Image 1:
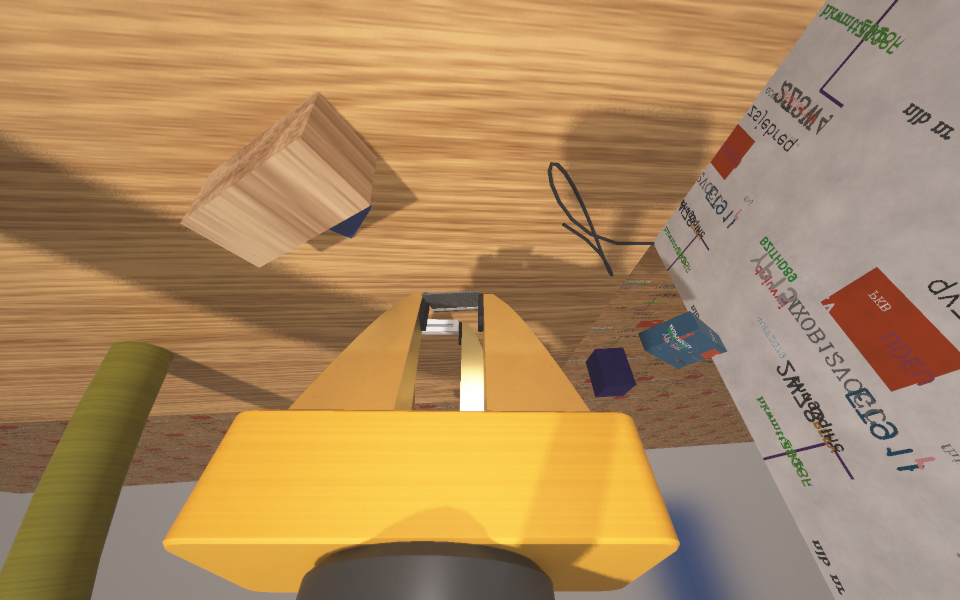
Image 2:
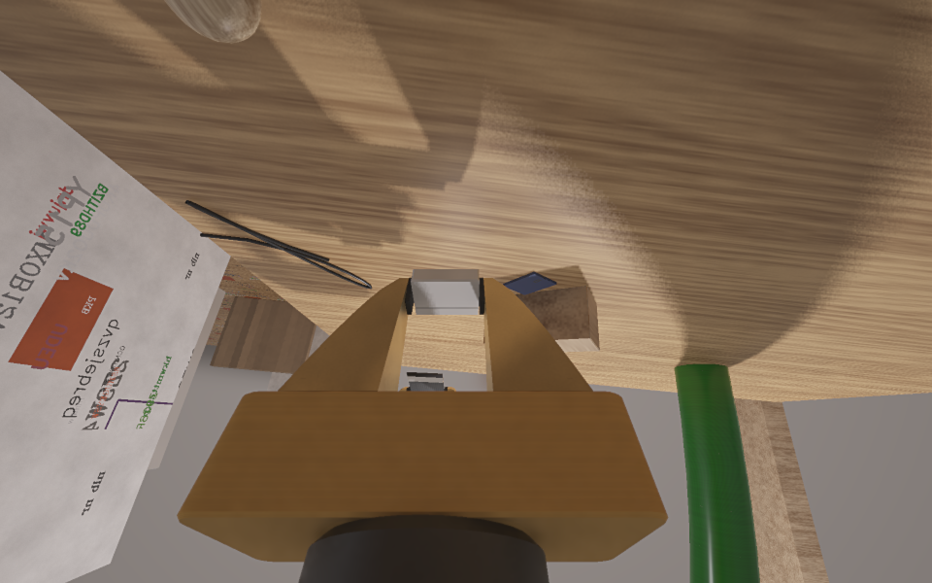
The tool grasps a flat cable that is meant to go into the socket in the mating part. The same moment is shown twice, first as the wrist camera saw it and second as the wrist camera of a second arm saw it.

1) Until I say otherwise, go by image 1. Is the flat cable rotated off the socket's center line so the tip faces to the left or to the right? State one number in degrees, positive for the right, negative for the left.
0.6
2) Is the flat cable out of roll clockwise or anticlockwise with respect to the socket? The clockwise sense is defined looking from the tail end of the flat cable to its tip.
Anticlockwise
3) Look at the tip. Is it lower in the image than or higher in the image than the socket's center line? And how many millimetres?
0 mm
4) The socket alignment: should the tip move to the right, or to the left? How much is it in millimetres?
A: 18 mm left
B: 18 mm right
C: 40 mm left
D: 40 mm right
A
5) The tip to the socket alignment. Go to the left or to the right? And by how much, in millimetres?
Left, 18 mm
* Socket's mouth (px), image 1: x=436, y=325
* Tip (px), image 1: x=456, y=310
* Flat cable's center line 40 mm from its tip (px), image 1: x=450, y=295
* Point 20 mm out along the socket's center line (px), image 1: x=433, y=321
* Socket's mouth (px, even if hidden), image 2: x=447, y=308
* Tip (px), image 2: x=424, y=373
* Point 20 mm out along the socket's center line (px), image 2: x=448, y=333
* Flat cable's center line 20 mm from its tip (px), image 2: x=427, y=388
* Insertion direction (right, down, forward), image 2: [0.00, -0.71, -0.70]
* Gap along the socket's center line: 63 mm
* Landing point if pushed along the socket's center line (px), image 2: x=413, y=308
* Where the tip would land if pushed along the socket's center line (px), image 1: x=460, y=324
